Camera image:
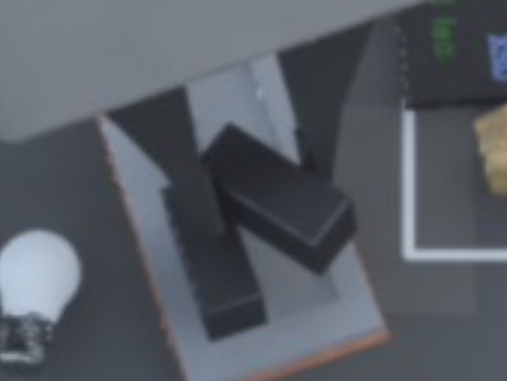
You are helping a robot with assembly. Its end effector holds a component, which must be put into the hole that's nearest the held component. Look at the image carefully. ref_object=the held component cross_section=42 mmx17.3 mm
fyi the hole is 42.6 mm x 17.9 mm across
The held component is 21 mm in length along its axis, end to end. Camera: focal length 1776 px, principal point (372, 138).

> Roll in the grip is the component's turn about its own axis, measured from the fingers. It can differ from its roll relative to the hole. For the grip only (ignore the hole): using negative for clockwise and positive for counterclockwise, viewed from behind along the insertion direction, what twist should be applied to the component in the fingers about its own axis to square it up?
-31°

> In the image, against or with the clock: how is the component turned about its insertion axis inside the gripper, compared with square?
against the clock

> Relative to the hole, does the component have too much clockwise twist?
No.

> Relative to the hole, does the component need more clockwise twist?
Yes.
